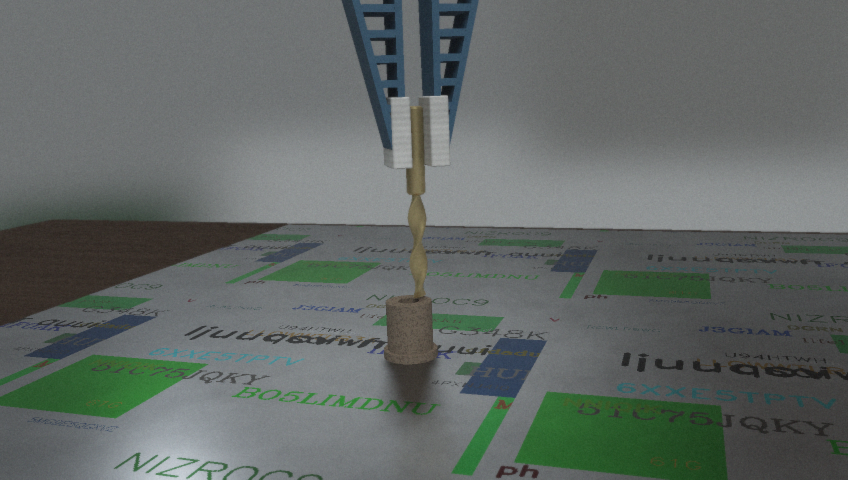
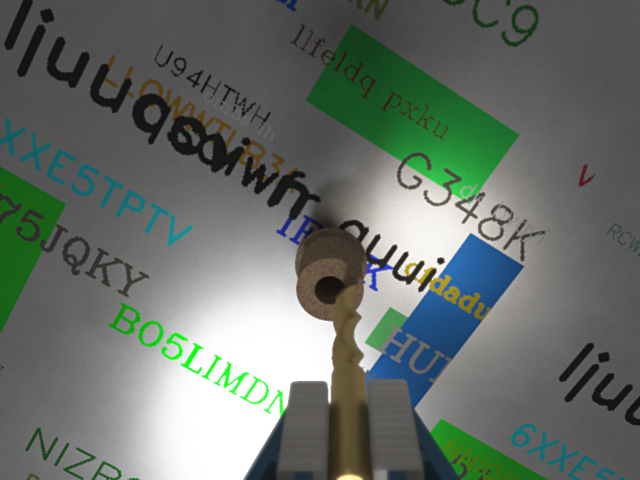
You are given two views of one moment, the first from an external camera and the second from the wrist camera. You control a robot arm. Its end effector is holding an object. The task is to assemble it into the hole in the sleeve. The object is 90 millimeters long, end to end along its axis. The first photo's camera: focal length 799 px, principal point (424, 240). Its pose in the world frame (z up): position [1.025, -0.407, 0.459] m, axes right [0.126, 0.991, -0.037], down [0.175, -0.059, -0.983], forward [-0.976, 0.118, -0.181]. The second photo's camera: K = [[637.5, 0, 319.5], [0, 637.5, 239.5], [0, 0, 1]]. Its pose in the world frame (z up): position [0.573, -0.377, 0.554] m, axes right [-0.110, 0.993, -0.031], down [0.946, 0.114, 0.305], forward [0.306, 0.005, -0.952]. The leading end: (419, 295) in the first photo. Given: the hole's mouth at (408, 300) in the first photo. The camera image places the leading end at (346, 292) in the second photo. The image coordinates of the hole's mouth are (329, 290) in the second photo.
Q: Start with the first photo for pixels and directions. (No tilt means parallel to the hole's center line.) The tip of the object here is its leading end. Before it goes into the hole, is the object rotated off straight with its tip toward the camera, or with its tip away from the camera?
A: It's rotated with its tip away from the camera.

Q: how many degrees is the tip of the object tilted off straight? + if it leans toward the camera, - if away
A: -2.1°

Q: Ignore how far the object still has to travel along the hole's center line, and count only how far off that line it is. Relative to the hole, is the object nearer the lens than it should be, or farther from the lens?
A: Farther

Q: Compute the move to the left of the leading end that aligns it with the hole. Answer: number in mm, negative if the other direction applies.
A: 5.3

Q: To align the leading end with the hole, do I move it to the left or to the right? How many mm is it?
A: left, 5.3 mm
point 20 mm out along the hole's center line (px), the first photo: (406, 260)
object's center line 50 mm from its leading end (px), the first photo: (416, 193)
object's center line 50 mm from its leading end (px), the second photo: (348, 376)
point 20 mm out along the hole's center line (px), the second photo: (328, 315)
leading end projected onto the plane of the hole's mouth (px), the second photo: (346, 290)
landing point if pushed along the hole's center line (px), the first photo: (419, 299)
